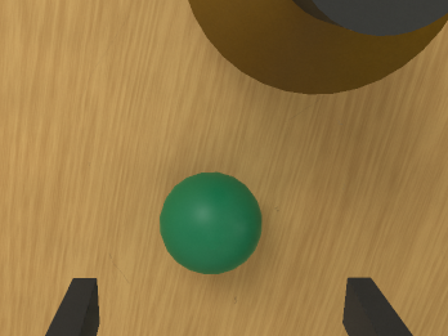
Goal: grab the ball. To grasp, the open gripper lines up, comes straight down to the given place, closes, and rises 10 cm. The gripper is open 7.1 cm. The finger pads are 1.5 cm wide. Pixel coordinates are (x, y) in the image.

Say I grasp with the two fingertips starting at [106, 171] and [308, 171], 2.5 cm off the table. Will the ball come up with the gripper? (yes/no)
no
